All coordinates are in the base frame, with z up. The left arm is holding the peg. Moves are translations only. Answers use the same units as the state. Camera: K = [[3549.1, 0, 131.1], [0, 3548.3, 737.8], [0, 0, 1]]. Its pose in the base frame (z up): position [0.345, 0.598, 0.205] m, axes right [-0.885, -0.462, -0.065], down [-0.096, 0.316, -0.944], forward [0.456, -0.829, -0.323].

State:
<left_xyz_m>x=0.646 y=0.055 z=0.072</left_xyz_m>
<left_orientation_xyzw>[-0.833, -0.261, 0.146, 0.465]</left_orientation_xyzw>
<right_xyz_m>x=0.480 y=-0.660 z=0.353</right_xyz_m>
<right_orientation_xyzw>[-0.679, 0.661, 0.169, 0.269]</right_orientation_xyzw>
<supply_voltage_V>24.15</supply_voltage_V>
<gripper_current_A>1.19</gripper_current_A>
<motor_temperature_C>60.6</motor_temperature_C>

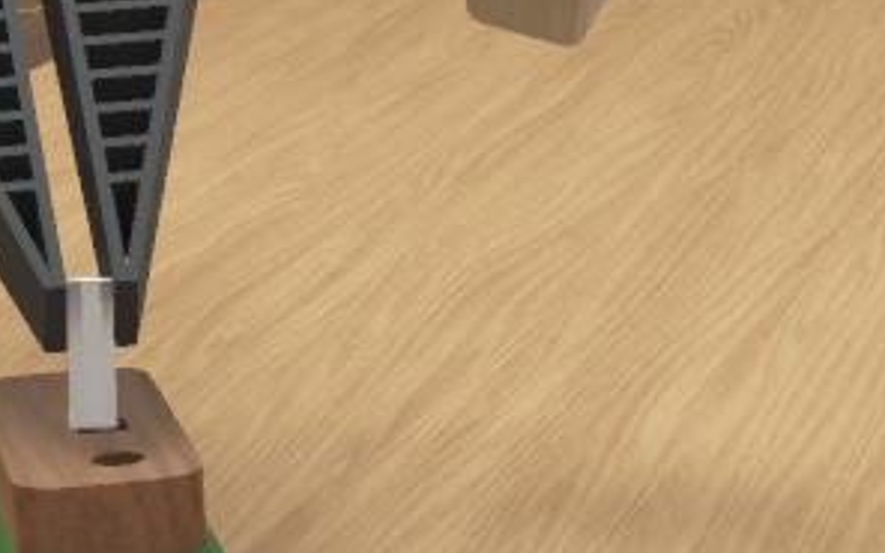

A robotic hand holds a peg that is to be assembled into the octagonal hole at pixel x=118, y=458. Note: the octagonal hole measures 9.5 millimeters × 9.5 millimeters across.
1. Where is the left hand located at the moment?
x=0.646 y=0.055 z=0.072
